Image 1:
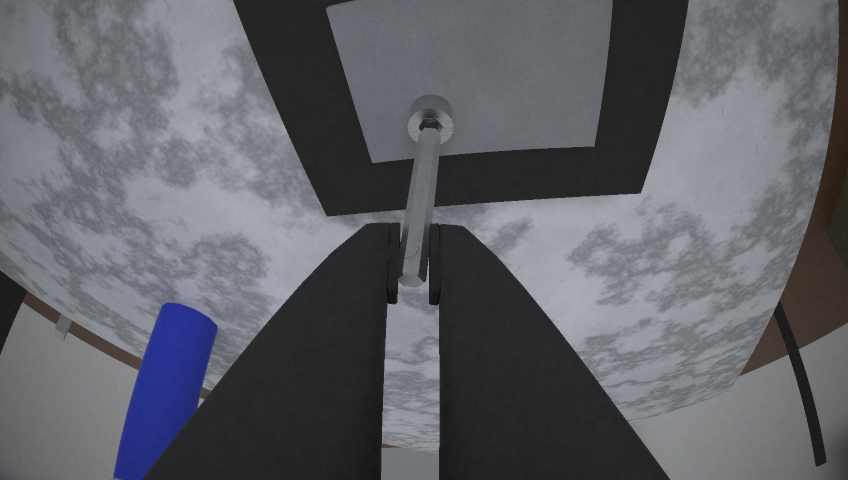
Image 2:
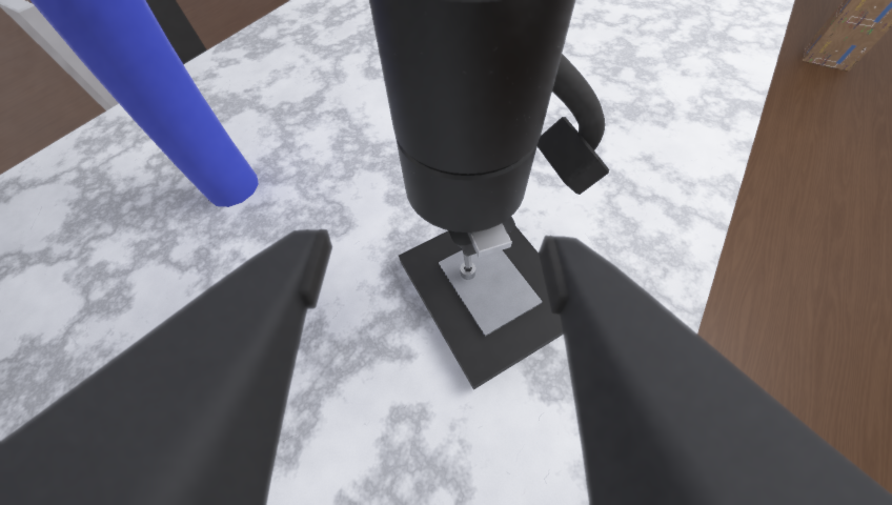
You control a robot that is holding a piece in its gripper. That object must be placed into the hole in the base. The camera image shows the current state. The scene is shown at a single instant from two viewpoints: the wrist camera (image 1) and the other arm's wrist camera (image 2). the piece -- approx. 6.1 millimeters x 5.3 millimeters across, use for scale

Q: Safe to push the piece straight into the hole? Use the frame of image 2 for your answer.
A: Not yet. Swing the piece's tail end 5 degrees to the right and 2 degrees toward the viewer, pivoting on its tip. Roll it 11 degrees anticlockwise, as seen from its tail end. Then push it straight in.
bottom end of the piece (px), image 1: (429, 135)
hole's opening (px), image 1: (430, 127)
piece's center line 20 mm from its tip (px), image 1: (422, 187)
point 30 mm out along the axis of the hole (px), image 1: (428, 202)
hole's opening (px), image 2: (468, 268)
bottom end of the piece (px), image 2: (468, 265)
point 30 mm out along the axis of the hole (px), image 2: (467, 249)
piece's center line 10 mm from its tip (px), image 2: (467, 258)
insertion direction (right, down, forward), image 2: [0.06, 0.53, 0.85]
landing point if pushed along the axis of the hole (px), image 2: (468, 267)
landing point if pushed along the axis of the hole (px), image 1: (430, 126)
